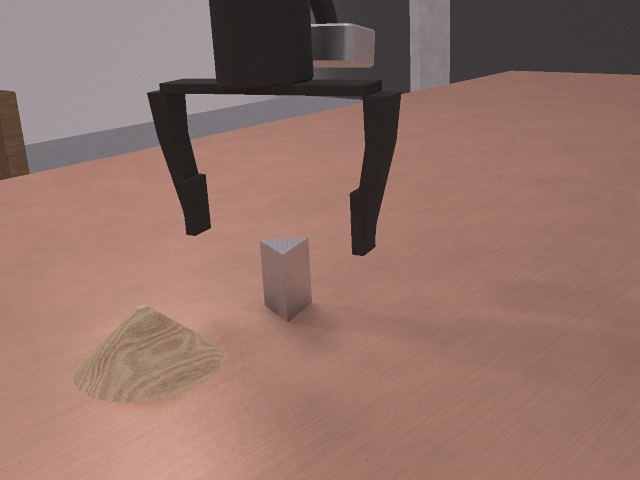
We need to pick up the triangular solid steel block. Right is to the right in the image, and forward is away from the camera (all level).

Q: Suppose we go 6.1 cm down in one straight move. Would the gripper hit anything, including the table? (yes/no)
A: yes
